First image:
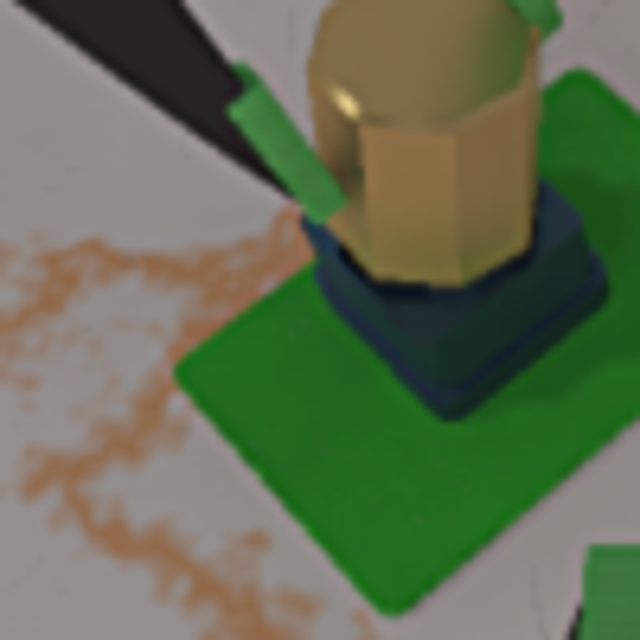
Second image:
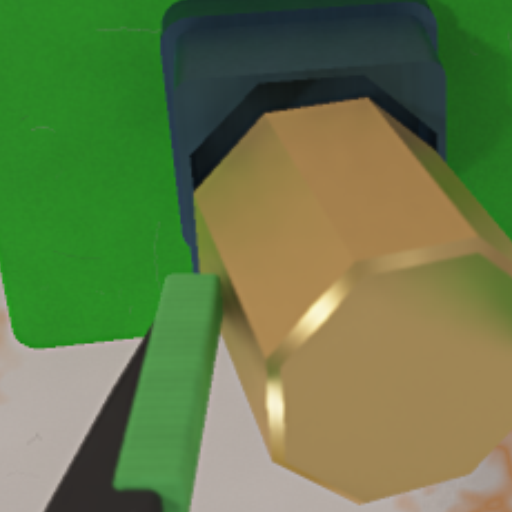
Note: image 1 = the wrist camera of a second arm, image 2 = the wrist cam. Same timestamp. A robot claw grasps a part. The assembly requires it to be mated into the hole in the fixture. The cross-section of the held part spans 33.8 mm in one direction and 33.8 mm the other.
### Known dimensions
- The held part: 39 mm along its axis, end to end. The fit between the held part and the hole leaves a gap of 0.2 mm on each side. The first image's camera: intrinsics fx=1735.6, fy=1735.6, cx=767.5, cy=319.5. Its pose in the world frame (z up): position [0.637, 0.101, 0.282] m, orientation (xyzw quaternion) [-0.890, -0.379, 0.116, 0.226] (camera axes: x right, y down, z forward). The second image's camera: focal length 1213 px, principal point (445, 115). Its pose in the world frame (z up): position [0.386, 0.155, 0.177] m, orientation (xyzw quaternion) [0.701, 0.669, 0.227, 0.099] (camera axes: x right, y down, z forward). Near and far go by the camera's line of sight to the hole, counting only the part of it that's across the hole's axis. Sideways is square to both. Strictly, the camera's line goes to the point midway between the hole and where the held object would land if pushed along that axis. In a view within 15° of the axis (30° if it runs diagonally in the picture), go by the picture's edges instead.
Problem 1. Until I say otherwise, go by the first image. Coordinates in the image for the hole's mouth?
(440, 220)
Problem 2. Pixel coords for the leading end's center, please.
(434, 209)
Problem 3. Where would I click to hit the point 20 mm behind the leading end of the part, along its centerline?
(429, 129)
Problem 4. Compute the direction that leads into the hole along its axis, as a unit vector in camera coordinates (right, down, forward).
[0.04, 0.49, 0.87]
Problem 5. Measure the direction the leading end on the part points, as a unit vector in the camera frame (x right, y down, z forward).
[-0.11, 0.60, 0.79]
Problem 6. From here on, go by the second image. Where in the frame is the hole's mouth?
(317, 188)
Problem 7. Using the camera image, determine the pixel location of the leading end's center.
(317, 211)
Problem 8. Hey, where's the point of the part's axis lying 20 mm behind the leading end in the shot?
(364, 289)
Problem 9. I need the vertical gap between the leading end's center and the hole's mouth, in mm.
5
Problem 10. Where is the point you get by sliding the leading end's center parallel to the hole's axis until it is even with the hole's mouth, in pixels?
(314, 193)
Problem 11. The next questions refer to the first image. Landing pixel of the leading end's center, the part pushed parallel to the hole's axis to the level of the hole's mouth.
(440, 225)
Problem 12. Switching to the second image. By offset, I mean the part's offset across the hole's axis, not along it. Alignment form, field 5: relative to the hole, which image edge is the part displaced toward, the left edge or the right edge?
Left edge
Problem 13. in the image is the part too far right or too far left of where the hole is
too far left
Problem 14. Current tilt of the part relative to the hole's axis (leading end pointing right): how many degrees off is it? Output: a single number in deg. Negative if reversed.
-11.4
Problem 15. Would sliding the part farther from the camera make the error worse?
Yes
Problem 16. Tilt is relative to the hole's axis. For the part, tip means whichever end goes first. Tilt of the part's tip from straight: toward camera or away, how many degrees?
Toward, 1.5°
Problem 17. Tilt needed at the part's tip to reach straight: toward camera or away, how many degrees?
Away, 1.5°
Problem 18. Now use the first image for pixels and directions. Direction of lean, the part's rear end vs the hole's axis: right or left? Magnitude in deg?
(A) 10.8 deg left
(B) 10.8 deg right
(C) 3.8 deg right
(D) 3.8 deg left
B
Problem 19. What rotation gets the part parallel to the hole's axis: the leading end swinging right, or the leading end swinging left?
Right
